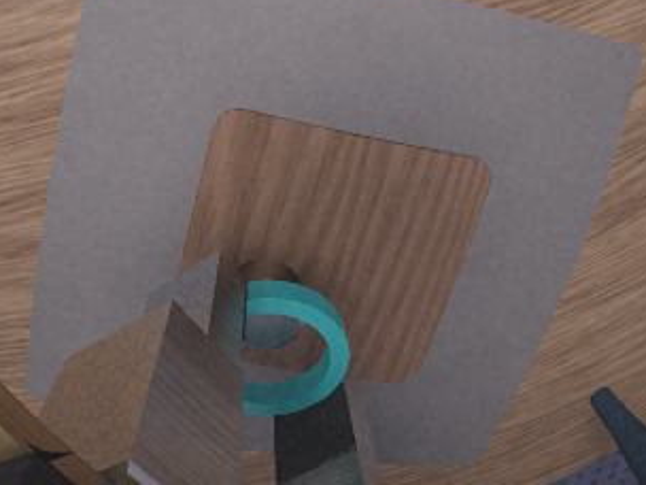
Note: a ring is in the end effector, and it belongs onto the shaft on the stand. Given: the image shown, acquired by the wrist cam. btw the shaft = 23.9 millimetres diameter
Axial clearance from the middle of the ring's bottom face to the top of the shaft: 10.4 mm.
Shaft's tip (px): (263, 321)
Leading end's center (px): (267, 341)
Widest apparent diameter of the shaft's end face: 73 px
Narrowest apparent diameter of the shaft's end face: 57 px
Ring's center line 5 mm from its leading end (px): (267, 353)
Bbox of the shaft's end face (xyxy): [226, 291, 299, 348]
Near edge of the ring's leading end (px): (266, 279)
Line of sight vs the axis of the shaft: 34 deg
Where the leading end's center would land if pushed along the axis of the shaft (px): (266, 320)
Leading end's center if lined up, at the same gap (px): (263, 342)
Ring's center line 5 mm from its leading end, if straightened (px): (267, 352)
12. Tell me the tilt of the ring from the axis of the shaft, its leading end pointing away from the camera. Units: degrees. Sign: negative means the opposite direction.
-2
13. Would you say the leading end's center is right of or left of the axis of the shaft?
Right
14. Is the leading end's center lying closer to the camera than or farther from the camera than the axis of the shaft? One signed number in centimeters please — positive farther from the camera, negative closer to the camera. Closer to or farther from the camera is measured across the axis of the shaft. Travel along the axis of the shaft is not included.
-0.03
